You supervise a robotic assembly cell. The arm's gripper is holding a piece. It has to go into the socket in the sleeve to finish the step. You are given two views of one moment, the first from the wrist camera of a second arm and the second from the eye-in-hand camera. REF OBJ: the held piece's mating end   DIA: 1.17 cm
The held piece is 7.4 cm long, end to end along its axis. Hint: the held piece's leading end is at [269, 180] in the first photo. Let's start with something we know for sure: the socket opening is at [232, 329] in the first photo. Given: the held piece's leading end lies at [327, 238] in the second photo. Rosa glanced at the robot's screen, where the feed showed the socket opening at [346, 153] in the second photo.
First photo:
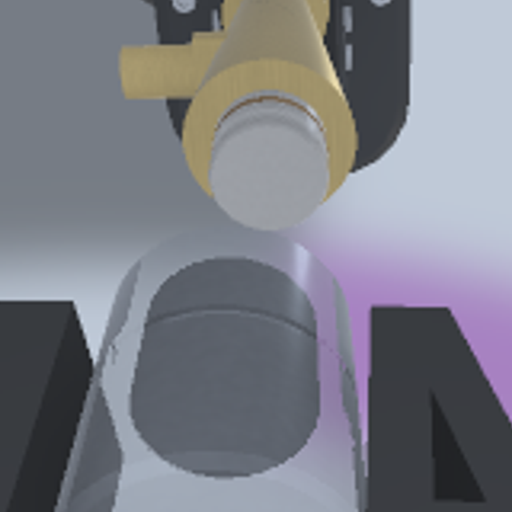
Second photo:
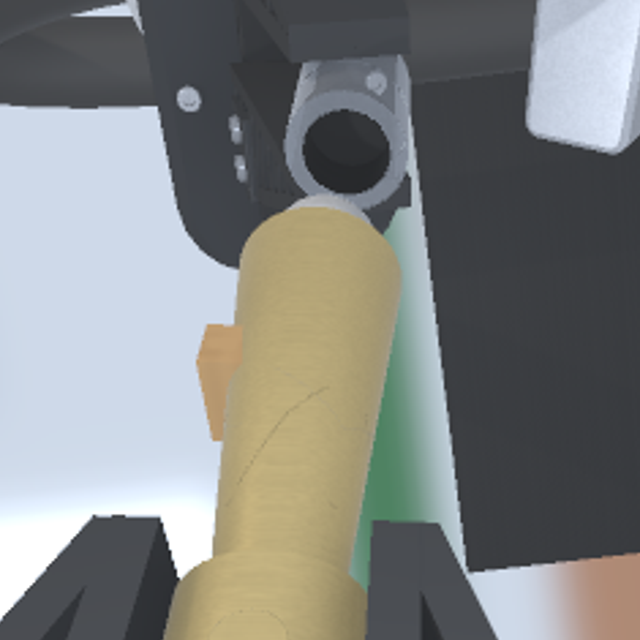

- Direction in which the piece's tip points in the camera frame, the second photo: [0.00, -0.74, 0.68]
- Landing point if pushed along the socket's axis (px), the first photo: [263, 335]
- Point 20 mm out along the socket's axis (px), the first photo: [242, 205]
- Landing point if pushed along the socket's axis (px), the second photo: [341, 137]
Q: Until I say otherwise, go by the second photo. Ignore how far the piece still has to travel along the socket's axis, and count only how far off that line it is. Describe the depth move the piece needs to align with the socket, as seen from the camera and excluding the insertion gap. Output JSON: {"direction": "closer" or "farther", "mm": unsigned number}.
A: {"direction": "farther", "mm": 2.1}
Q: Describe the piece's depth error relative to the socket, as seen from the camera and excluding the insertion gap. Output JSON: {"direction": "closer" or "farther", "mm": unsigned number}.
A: {"direction": "closer", "mm": 2.1}
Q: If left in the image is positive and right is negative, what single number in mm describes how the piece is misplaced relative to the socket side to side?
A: +1.0 mm
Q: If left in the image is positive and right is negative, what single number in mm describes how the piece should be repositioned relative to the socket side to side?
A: -1.0 mm
